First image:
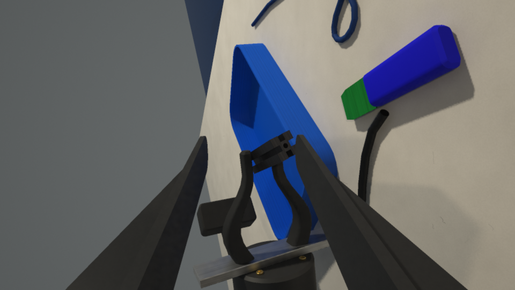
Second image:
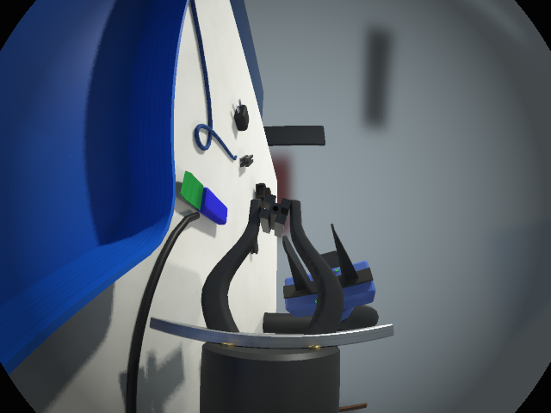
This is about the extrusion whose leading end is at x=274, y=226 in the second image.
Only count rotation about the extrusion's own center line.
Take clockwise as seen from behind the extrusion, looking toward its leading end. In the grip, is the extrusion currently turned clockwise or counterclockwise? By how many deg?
clockwise, 16°
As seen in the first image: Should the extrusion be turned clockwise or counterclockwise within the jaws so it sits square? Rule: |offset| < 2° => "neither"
clockwise
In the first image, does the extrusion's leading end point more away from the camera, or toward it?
toward
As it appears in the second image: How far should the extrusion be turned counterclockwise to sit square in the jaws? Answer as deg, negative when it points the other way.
+16
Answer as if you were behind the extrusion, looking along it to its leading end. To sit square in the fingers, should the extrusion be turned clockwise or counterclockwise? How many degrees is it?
counterclockwise, 16°
